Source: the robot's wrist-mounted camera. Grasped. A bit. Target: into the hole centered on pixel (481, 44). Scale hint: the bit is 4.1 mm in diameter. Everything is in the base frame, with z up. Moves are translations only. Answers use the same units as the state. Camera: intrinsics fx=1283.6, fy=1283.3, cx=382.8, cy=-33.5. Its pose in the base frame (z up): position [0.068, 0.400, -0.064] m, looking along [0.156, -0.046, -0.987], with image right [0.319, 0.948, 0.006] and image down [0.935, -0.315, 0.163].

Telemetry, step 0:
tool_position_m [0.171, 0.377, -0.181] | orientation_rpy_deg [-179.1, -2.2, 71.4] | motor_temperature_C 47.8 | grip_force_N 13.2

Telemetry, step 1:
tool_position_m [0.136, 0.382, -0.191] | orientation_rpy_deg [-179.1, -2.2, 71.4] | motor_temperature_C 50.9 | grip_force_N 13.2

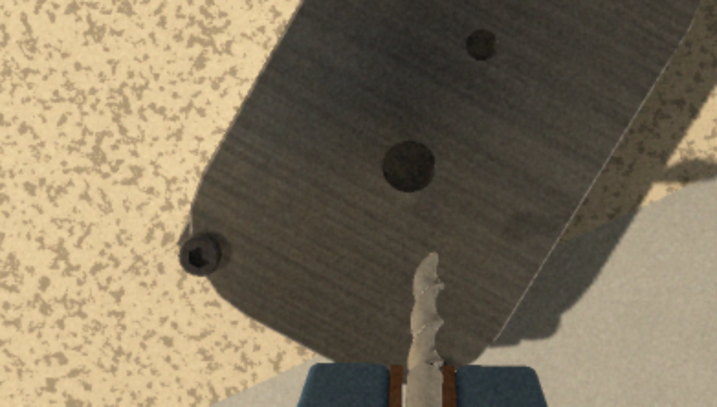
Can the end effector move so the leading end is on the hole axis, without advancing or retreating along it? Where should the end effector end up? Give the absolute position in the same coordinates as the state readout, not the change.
[0.112, 0.398, -0.191]

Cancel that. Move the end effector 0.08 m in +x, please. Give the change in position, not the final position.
[0.080, 0.000, 0.000]

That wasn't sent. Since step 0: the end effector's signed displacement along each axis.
[-0.035, 0.005, -0.010]
